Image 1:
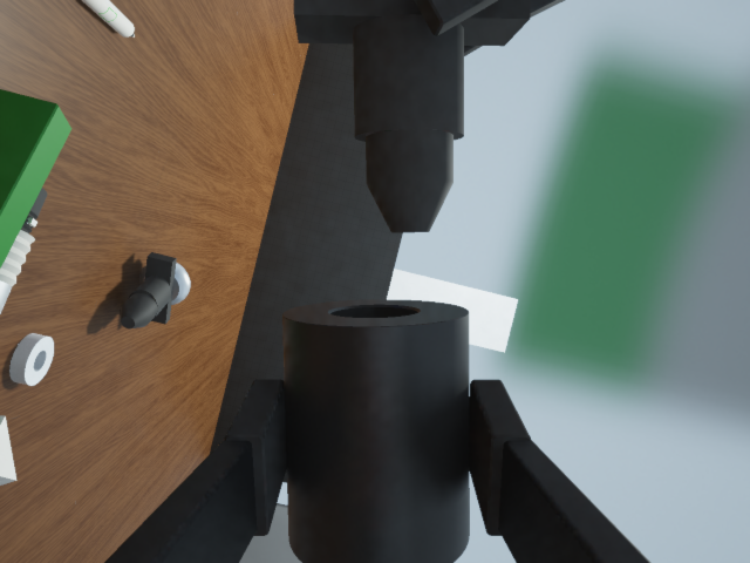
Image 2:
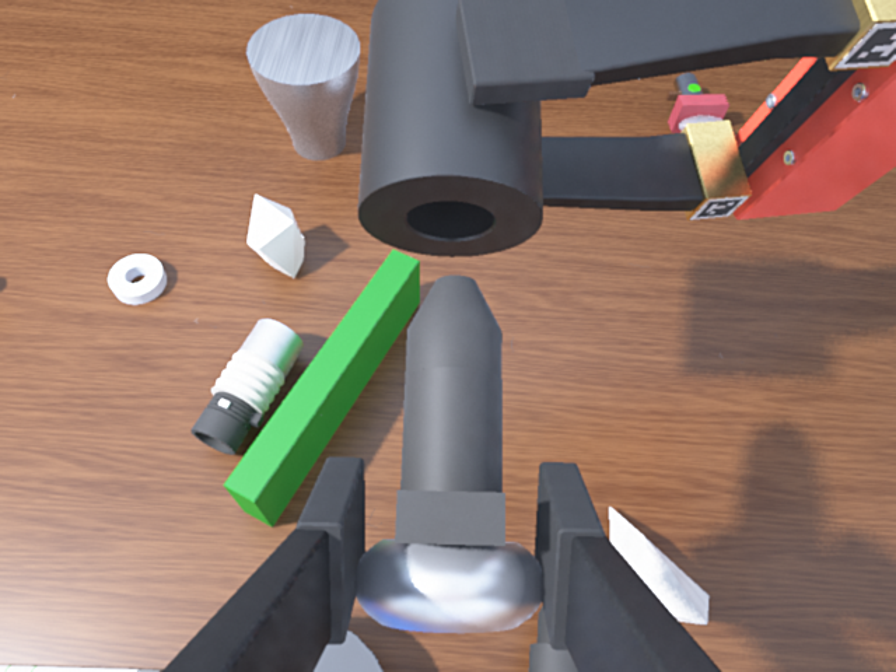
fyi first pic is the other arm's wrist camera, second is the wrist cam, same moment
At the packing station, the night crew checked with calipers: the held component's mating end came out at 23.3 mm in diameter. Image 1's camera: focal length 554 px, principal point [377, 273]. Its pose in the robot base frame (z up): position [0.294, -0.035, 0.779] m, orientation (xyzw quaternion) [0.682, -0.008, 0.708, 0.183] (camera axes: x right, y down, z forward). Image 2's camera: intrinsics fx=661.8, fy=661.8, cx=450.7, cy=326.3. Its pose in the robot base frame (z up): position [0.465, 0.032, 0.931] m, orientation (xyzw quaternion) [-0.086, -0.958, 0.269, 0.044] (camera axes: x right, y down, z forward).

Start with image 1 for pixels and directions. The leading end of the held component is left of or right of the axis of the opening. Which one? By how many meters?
right, 0.0100 m

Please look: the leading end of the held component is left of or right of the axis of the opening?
right

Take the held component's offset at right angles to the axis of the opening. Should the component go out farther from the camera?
Yes
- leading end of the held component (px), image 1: [410, 232]
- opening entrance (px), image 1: [374, 310]
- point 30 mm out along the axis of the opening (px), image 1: [372, 200]
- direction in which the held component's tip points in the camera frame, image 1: [0.01, 1.00, 0.08]
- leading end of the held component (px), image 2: [455, 282]
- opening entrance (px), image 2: [450, 222]
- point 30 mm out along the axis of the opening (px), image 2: [447, 327]
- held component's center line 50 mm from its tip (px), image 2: [451, 487]
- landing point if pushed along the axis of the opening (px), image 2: [457, 206]
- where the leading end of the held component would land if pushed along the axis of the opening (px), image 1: [411, 310]

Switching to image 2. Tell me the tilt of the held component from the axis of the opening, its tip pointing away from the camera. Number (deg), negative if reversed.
0
